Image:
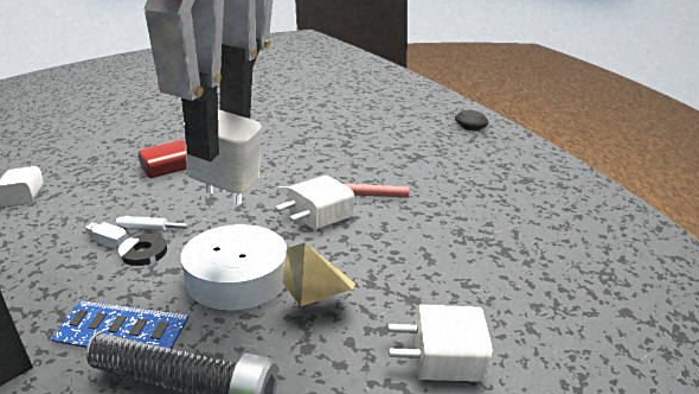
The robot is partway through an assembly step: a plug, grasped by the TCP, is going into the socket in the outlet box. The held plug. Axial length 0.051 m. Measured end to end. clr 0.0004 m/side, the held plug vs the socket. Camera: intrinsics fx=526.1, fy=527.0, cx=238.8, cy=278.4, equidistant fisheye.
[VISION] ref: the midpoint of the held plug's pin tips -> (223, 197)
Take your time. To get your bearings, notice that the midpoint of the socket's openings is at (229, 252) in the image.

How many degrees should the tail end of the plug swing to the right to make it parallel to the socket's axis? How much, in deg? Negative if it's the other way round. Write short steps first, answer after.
Lower end at (223, 197)
50 mm back along its center line: (222, 124)
If it were straight, that would be at (214, 116)
The difference has a component of 6.5 px to the right
At about 1.88 px/mm, that's 6.5 / 1.88 = 3.5 mm
Its tail end leans asin(3.5 / 50) = 4° that way, so its lower end points to the left
=> -4

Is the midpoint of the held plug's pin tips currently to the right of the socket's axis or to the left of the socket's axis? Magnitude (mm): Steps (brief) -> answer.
Lower end at (223, 197), socket at (229, 252)
Gap along the axis ≈ 38.3 mm
Pushed straight in, it lands at (229, 252)
Its miss has a component of 0.1 px to the right
Scale that way ≈ 1.61 px/mm
Offset = 0.1 / 1.61 = 0.1 mm
=> 0.1 mm right

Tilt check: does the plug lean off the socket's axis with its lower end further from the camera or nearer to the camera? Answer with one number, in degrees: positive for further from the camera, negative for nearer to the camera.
13

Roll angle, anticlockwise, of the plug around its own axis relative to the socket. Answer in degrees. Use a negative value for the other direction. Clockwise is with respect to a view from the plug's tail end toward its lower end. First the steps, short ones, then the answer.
Across its lower end, its midline runs from (206, 191) to (240, 203)
Matched to the socket, that would run from (207, 191) to (240, 204)
So it's rolled about 1° anticlockwise
=> 1

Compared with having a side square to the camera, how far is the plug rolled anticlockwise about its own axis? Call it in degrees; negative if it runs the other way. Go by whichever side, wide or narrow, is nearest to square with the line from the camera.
-32

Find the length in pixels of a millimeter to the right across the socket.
1.6

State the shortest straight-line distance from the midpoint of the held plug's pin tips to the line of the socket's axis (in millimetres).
0.1
